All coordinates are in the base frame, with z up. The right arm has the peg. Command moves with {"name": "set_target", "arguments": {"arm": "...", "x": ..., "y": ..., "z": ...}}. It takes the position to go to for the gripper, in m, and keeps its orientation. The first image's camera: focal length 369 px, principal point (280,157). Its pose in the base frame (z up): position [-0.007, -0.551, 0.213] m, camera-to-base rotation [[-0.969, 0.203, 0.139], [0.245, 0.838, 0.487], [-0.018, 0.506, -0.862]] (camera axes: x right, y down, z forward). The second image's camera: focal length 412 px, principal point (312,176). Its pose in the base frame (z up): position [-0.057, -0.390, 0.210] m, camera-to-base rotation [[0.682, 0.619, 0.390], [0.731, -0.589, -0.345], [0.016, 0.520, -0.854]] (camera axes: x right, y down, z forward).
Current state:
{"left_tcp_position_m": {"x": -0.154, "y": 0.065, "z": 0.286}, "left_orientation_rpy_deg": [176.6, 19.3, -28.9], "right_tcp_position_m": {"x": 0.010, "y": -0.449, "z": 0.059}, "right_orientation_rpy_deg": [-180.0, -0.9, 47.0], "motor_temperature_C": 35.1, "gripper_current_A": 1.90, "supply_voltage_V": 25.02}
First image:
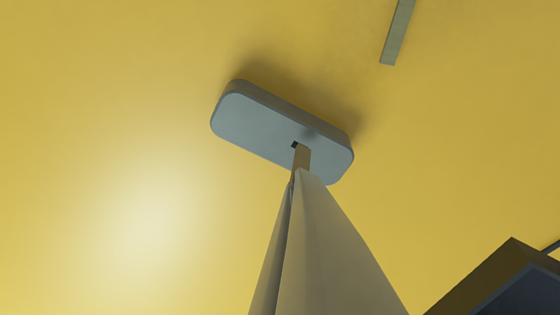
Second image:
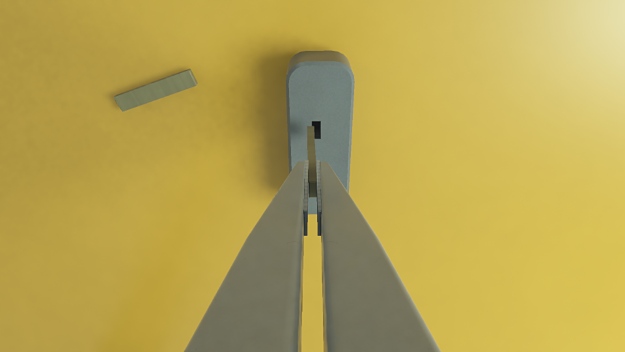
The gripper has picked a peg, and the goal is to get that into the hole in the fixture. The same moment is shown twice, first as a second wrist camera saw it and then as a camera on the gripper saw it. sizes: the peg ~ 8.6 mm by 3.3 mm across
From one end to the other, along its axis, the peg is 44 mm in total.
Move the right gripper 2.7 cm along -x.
{"name": "set_target", "arguments": {"arm": "right", "x": -0.017, "y": -0.449, "z": 0.059}}
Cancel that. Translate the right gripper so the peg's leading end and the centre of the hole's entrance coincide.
{"name": "set_target", "arguments": {"arm": "right", "x": 0.013, "y": -0.447, "z": 0.054}}
